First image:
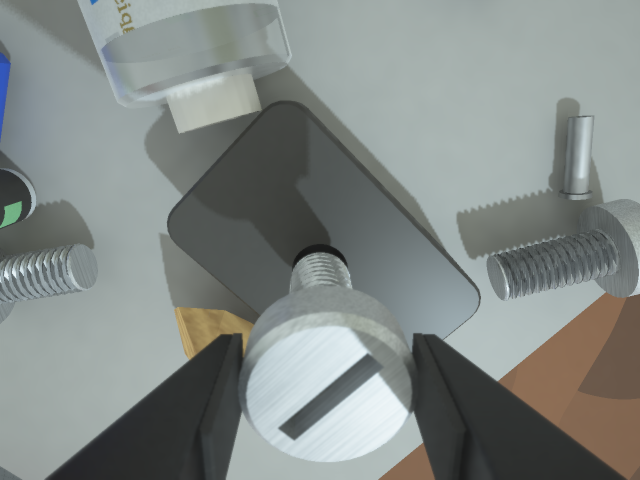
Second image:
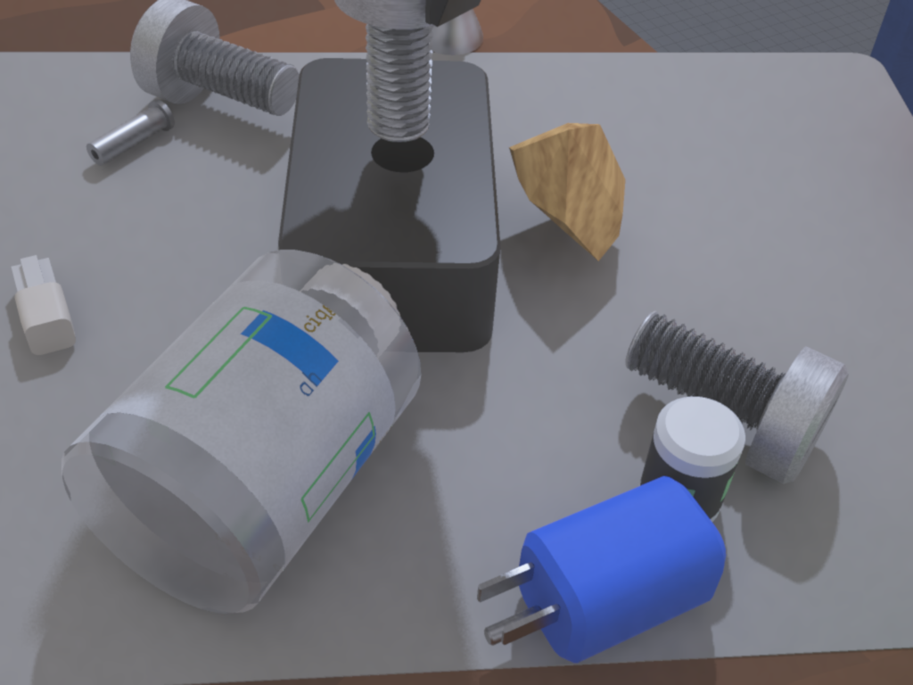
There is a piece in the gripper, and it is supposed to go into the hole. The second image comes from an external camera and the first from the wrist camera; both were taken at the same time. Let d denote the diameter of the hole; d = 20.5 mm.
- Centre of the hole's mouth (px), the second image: (402, 152)
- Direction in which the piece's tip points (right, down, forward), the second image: [-0.06, 0.71, 0.70]
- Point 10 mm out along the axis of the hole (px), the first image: (320, 281)
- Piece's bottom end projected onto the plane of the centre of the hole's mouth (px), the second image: (398, 155)
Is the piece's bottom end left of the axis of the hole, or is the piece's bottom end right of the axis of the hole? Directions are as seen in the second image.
Left
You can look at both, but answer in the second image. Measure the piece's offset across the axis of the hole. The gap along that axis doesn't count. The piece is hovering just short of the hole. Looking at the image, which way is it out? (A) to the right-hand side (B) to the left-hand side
B
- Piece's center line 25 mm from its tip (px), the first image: (323, 316)
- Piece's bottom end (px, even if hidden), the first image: (320, 278)
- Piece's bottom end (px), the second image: (398, 125)
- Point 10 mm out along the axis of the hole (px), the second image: (402, 127)
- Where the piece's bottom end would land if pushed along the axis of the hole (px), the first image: (319, 265)
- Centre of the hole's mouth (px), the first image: (320, 270)
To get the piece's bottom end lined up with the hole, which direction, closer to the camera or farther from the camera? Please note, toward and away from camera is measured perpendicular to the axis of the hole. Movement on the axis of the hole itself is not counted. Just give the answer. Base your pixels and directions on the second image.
Farther
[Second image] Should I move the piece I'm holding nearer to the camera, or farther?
I should move it farther.
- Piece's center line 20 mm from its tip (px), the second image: (399, 69)
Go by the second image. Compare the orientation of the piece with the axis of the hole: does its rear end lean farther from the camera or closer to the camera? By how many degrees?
2.3 degrees farther
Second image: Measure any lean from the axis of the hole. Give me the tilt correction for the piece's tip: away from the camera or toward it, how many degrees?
Away from the camera, 2.3°
